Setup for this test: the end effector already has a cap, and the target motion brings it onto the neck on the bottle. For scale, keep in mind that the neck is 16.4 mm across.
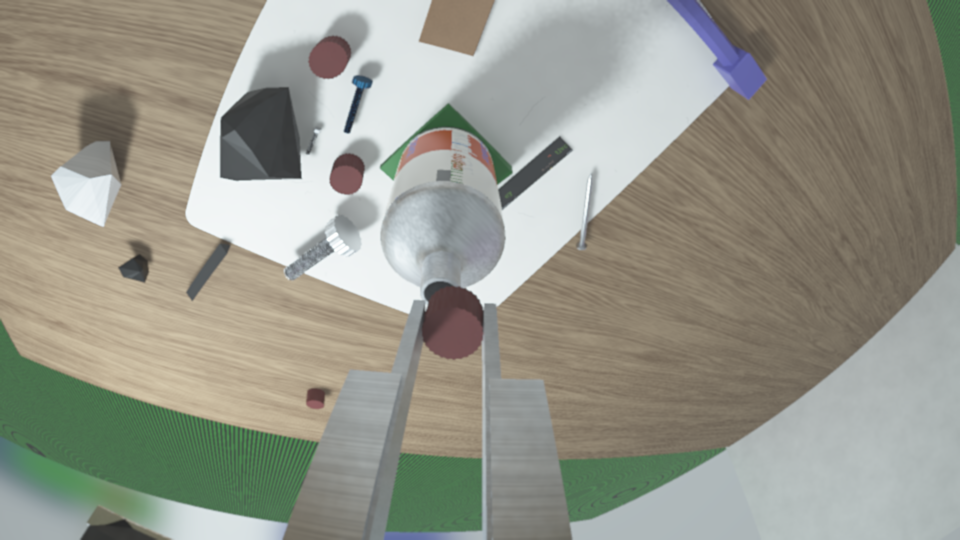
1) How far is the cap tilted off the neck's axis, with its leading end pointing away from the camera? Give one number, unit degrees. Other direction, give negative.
+14

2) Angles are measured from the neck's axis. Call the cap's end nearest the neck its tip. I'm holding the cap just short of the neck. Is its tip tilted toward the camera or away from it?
Away from the camera.

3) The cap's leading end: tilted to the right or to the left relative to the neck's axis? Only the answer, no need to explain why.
right
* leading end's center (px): (454, 311)
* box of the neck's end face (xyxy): [419, 277, 461, 309]
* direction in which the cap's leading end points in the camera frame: [0.00, -0.40, 0.92]
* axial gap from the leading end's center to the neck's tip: 9.5 mm
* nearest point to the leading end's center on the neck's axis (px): (439, 310)
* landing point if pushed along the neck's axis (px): (454, 294)
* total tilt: 15°
